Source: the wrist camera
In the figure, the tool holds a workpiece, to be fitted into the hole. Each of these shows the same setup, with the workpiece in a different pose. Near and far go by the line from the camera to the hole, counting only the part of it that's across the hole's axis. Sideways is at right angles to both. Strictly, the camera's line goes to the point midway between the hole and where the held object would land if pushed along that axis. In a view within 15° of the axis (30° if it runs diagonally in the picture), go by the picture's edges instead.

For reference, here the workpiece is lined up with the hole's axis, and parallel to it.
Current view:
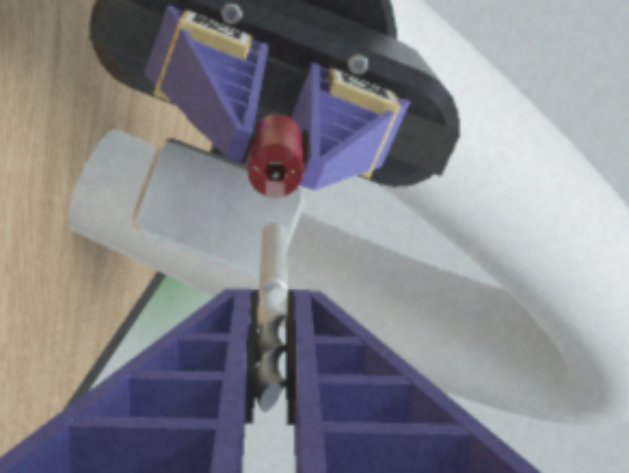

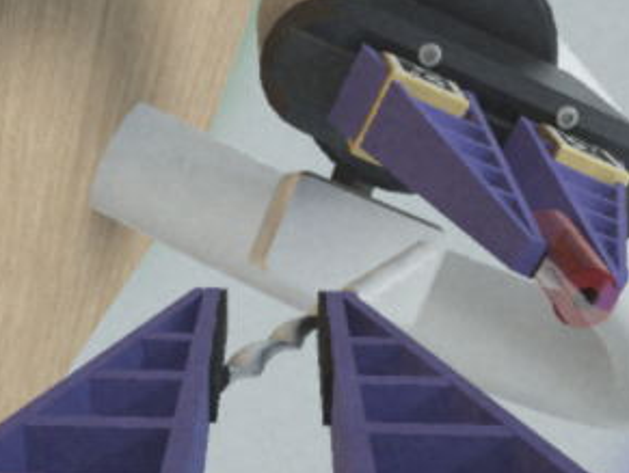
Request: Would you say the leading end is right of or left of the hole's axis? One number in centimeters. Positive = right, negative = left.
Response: -1.69
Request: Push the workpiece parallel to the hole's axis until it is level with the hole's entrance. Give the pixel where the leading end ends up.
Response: [423, 249]

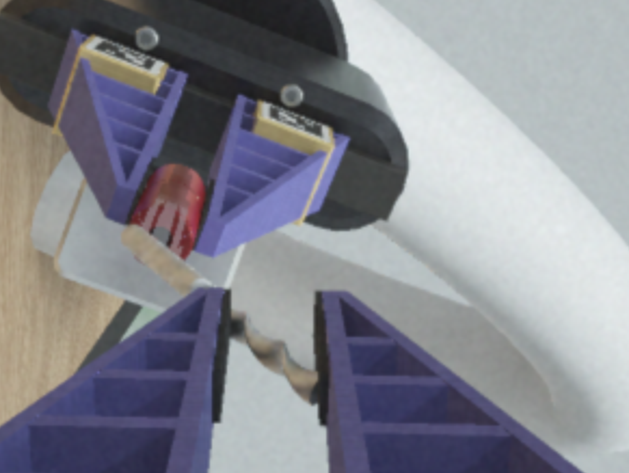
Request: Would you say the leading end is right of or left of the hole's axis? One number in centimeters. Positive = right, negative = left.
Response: -0.39
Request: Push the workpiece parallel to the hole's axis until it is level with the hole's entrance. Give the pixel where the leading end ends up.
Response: [136, 226]

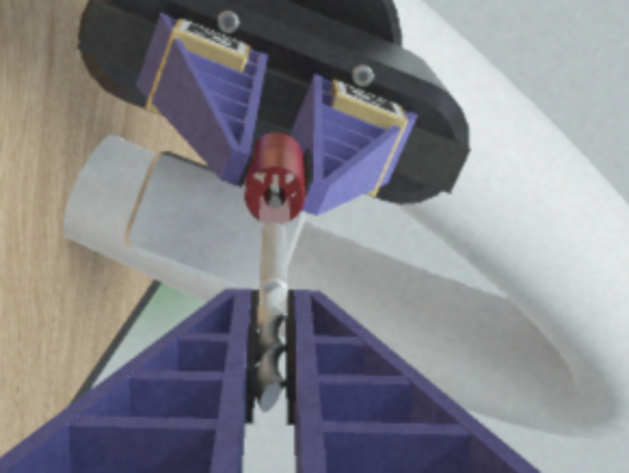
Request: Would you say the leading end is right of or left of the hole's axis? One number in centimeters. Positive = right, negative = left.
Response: 0.00
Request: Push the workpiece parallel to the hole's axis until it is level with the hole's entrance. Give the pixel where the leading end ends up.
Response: [274, 197]

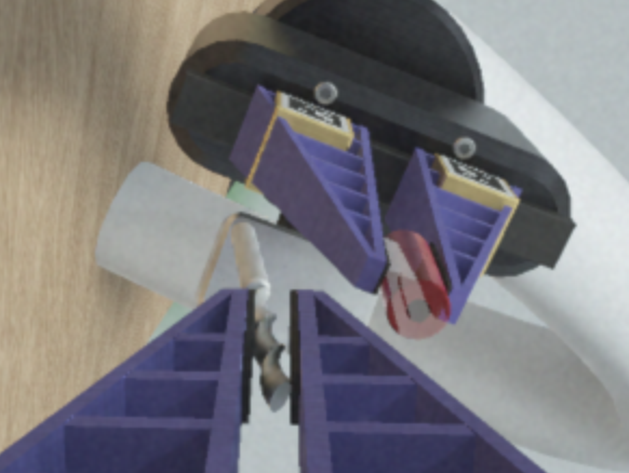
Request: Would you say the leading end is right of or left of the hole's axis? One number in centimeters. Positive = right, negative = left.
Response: -2.48
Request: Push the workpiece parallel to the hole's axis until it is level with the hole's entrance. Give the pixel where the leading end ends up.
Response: [243, 226]

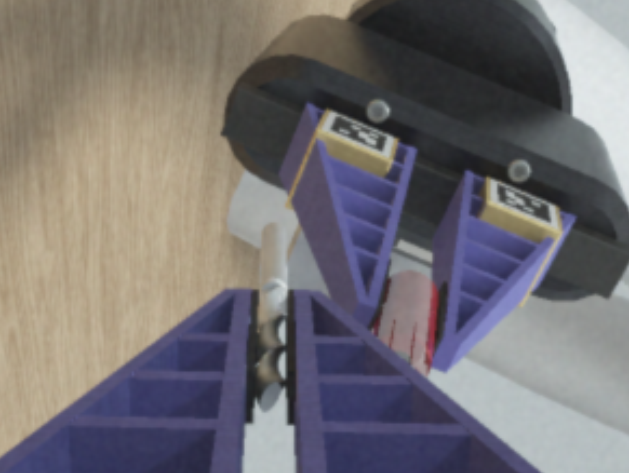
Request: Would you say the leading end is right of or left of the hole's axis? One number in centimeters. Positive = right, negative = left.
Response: -2.36
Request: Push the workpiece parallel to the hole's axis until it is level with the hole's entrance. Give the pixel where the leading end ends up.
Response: [277, 227]

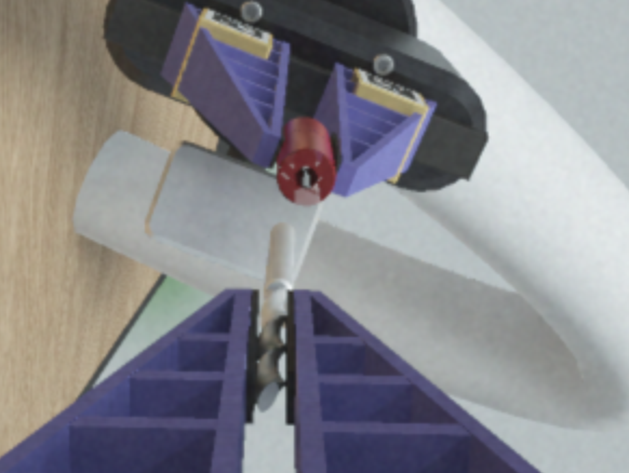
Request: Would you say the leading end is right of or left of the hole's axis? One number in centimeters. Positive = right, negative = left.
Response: -0.40
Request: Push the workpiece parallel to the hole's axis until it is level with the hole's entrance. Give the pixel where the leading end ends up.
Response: [282, 187]

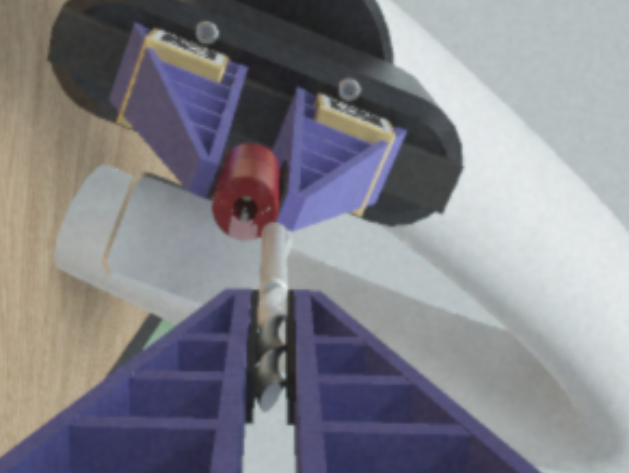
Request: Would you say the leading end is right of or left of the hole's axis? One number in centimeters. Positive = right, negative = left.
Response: 0.44
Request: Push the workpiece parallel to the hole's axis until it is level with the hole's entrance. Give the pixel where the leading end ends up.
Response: [274, 225]
